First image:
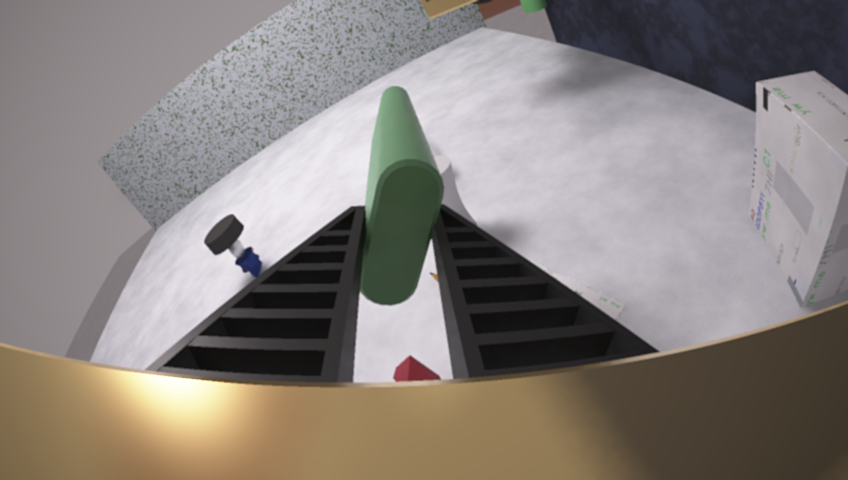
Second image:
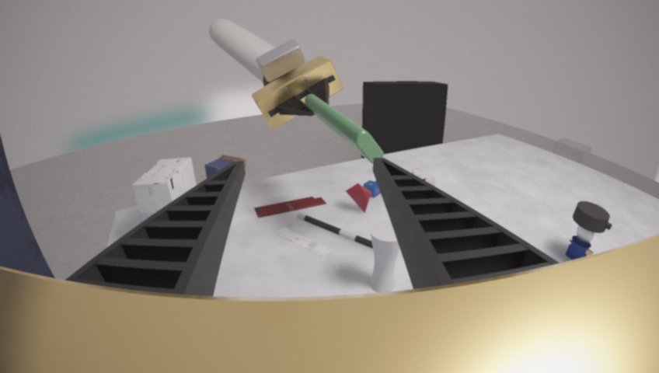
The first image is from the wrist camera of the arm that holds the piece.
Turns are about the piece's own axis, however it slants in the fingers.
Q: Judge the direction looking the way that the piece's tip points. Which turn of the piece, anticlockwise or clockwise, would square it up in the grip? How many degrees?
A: anticlockwise, 13°

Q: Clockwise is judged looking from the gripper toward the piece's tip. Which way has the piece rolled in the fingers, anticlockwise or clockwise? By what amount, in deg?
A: clockwise, 13°
